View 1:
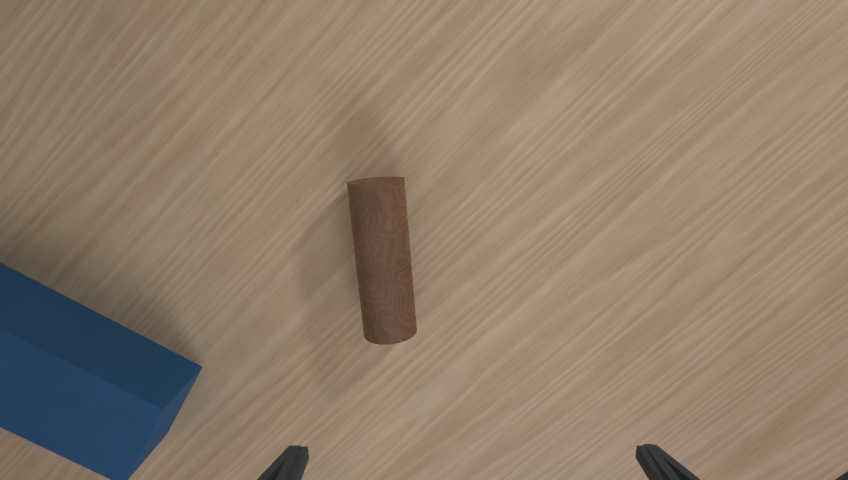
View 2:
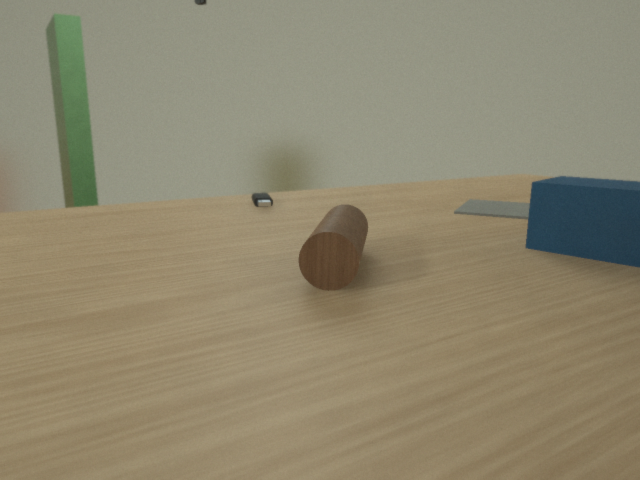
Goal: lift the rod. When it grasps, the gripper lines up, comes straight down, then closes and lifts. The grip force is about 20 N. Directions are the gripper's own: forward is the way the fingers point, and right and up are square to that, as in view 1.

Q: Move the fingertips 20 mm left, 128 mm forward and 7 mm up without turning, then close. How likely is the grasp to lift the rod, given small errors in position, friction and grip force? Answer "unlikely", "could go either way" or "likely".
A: could go either way
